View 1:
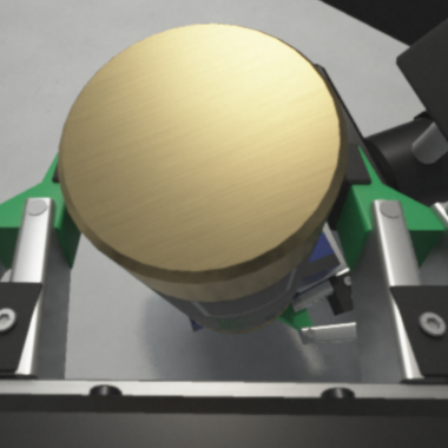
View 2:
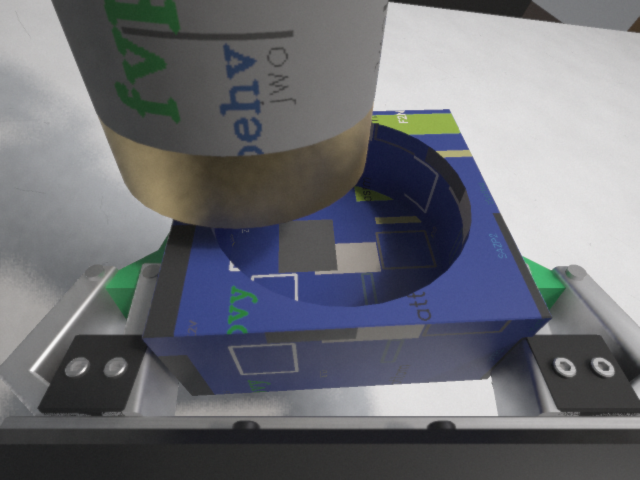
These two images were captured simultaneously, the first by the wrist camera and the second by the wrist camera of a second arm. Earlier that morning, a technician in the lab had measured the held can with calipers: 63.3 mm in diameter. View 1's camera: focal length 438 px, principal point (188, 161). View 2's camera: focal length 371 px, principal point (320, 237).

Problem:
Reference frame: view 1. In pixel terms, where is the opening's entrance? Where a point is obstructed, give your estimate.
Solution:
(232, 213)

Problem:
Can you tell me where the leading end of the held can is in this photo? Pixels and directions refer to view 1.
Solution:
(231, 263)

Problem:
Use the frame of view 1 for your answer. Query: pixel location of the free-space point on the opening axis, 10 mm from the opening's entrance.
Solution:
(233, 207)

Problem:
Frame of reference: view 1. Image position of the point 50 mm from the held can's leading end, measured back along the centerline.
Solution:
(223, 233)

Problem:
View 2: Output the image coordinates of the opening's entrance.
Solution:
(339, 192)

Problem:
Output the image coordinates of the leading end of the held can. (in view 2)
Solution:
(249, 155)

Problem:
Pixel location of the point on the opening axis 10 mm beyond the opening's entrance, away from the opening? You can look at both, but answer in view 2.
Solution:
(341, 162)

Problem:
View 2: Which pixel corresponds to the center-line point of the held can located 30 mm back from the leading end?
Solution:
(236, 35)

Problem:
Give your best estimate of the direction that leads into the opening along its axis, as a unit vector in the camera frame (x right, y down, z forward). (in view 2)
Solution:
[-0.01, 0.63, 0.78]

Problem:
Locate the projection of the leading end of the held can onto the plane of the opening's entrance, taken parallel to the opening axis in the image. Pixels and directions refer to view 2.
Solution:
(251, 168)

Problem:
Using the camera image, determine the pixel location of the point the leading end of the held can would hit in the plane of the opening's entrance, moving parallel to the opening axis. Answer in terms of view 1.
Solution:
(231, 265)

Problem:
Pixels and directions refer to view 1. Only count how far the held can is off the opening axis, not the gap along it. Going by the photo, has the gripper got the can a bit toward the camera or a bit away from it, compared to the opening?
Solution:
A bit toward the camera, 25.9 mm.

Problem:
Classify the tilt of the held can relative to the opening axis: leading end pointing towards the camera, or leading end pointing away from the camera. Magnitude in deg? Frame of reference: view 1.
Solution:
Away, 2°

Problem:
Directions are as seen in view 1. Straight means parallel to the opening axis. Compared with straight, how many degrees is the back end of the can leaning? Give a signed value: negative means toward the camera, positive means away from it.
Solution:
-2°

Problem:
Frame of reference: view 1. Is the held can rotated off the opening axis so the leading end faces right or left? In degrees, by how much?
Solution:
Right, 7°
